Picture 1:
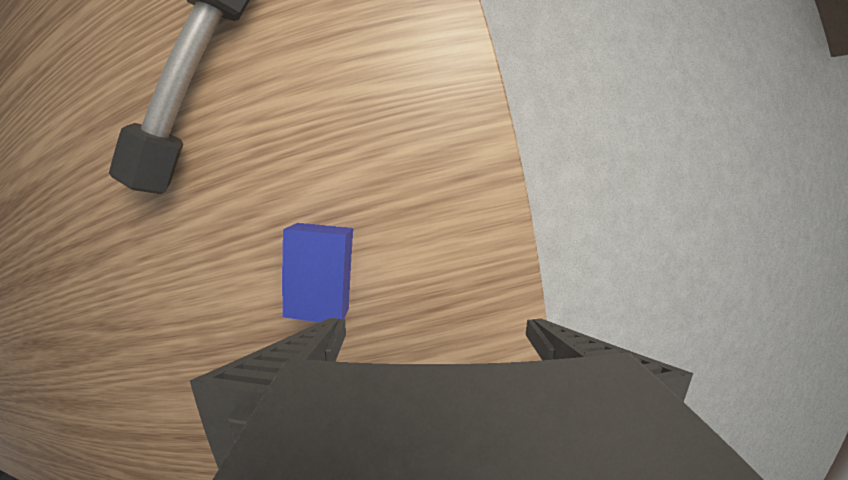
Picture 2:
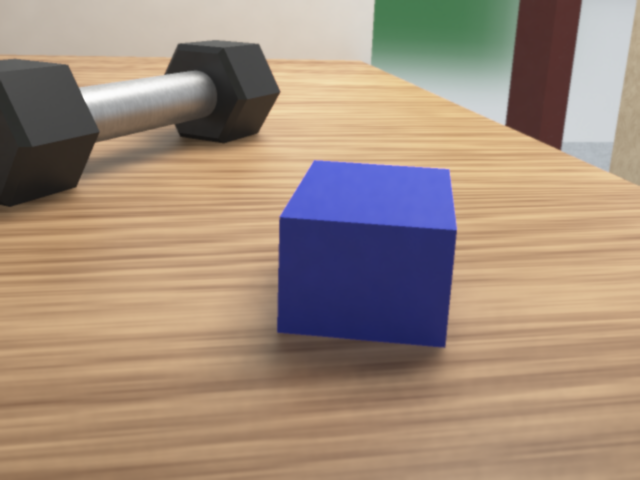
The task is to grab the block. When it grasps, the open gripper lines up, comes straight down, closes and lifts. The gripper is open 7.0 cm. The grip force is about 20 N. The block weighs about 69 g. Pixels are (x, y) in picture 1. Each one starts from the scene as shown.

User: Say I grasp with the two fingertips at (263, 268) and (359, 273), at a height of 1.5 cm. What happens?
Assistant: It's held firmly, and lifts cleanly.

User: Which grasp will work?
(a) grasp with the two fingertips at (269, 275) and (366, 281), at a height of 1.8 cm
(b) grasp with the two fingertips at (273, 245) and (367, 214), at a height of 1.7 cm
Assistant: (a)

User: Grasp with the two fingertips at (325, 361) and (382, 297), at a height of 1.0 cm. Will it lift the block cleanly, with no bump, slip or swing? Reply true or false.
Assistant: false

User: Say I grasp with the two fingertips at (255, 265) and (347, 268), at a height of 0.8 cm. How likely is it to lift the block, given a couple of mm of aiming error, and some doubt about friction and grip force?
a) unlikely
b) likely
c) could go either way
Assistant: c

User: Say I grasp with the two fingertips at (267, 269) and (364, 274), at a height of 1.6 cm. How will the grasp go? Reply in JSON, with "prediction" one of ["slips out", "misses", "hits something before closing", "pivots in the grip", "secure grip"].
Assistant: {"prediction": "secure grip"}

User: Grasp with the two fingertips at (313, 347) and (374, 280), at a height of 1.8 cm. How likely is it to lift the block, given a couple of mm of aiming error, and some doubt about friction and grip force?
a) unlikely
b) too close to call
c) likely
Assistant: a

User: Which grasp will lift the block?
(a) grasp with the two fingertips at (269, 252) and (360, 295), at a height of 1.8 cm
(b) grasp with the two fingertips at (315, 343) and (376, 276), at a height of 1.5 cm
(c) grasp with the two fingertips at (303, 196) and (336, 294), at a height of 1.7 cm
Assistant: (a)

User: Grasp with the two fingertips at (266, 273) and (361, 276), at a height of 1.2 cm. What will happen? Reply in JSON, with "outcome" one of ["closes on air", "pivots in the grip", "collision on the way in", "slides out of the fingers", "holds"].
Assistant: {"outcome": "holds"}

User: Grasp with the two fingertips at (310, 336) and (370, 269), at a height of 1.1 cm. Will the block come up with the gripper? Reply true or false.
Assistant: false

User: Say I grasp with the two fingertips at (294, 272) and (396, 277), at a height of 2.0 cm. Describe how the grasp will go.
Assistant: A finger hits the block on the way in.
